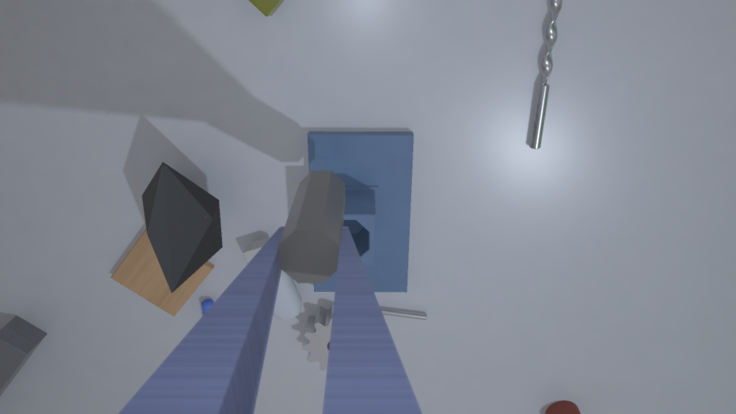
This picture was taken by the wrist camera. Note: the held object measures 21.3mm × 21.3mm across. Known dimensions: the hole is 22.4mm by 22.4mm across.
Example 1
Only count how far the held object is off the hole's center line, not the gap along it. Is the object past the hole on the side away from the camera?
No

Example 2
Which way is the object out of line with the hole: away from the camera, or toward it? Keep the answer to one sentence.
It is out of line toward the camera.

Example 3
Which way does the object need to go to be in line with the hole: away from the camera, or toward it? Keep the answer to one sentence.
It needs to go away from the camera.

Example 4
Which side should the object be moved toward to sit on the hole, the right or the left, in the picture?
right

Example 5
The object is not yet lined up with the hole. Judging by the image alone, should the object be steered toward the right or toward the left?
Toward the right

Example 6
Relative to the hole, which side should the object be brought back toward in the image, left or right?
Right
